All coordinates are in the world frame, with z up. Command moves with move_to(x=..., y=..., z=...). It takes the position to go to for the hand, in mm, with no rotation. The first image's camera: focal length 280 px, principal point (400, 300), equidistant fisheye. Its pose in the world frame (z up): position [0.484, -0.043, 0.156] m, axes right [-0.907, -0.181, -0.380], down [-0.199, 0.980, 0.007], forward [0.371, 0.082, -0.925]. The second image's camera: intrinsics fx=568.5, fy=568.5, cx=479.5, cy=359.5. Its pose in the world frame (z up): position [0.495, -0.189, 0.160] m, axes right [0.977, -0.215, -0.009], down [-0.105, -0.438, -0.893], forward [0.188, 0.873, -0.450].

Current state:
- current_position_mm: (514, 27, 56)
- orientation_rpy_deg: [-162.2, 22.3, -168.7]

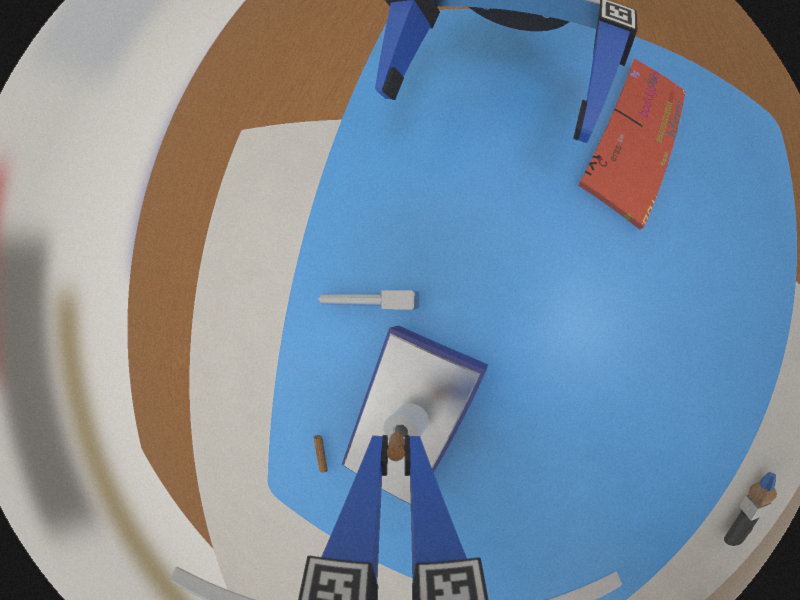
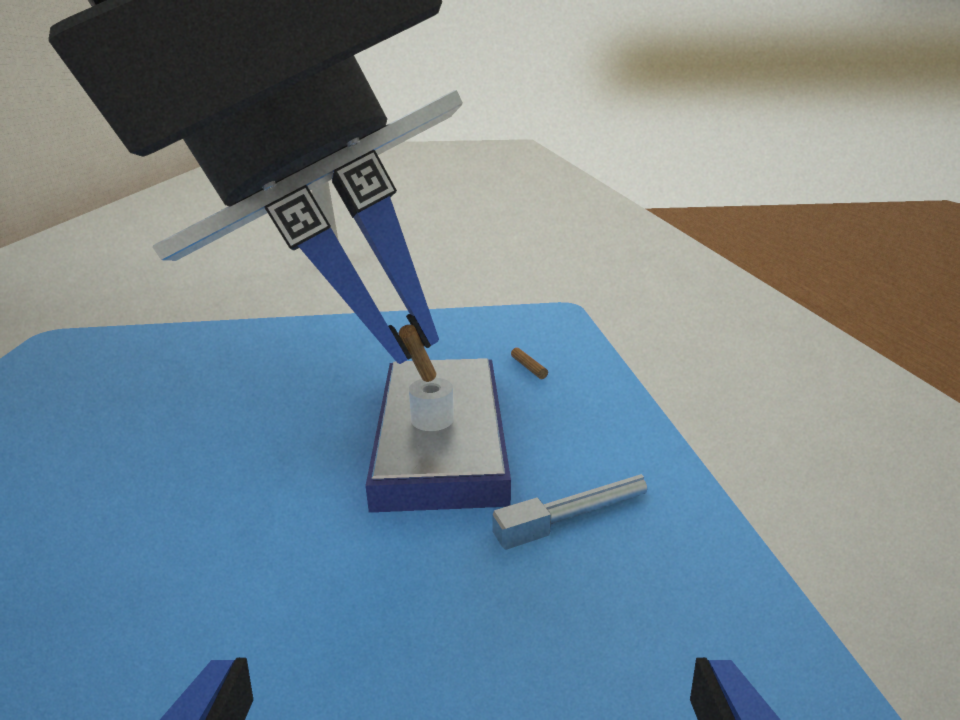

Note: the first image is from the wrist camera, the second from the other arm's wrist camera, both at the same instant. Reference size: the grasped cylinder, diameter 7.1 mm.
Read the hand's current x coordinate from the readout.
514 mm
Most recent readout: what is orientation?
[-162.2, 22.3, -168.7]
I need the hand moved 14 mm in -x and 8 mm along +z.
move_to(x=500, y=27, z=64)
